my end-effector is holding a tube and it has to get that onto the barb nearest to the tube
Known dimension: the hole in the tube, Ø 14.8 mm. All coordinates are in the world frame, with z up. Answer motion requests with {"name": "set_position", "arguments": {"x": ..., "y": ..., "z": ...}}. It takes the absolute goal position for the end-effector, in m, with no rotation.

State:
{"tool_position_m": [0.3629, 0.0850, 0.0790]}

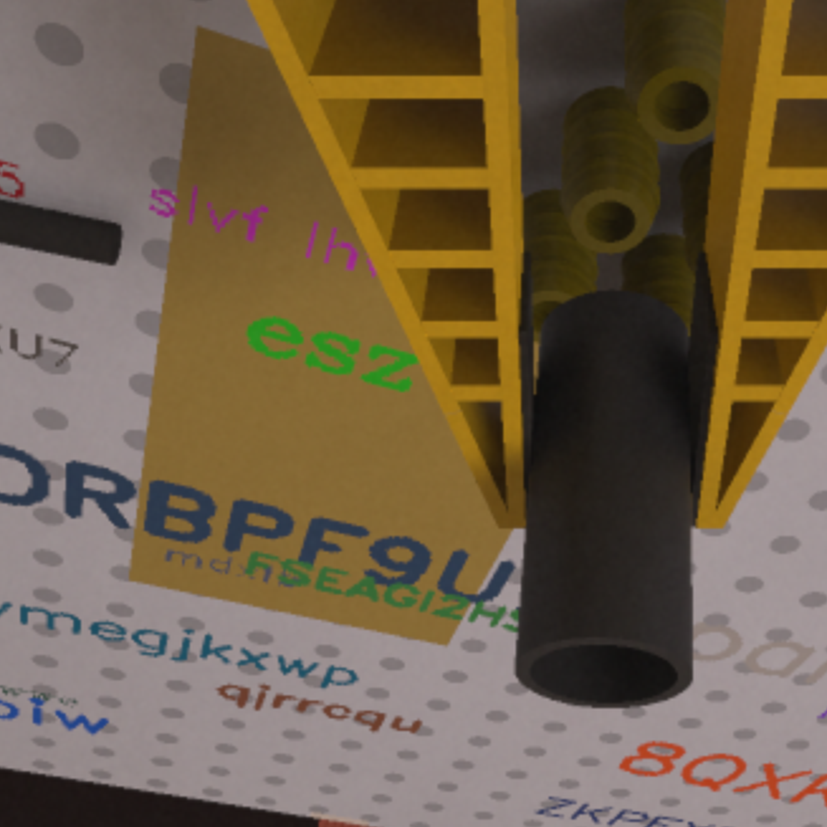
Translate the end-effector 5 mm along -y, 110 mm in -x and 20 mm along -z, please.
{"name": "set_position", "arguments": {"x": 0.2529, "y": 0.0800, "z": 0.0590}}
